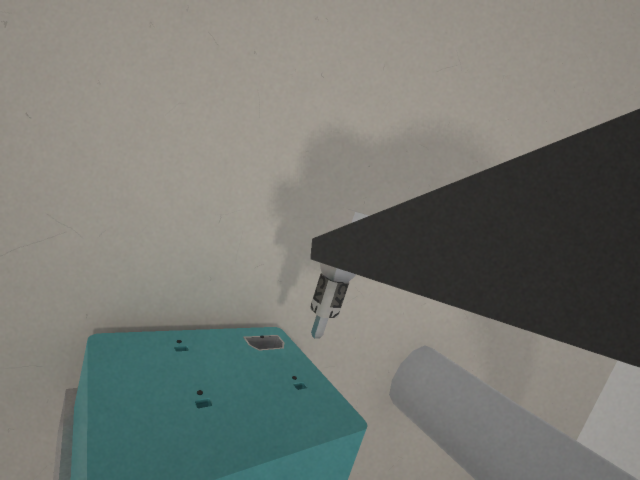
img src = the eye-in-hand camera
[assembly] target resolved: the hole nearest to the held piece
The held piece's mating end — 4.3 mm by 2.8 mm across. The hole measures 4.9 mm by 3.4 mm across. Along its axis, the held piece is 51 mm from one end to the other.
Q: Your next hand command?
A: It's lined up and straight, so guide it straight in.
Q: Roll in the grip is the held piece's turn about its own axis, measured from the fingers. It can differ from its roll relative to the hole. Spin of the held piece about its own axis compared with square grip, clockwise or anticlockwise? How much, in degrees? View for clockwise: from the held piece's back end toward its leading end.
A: Hard to tell from this view: somewhere between 17.0° clockwise and 19.0° anticlockwise. A closer look or another angle would help.
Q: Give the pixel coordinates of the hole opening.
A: [300, 385]
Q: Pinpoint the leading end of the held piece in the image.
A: [315, 337]
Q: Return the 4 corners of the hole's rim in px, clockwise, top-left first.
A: [293, 383], [303, 382], [307, 387], [297, 389]
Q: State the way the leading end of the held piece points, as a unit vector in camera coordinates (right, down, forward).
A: [-0.29, 0.95, 0.15]
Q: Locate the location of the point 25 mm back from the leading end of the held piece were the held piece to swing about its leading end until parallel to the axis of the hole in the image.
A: [335, 277]
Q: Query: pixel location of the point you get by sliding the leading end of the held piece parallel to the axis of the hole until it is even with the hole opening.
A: [300, 385]
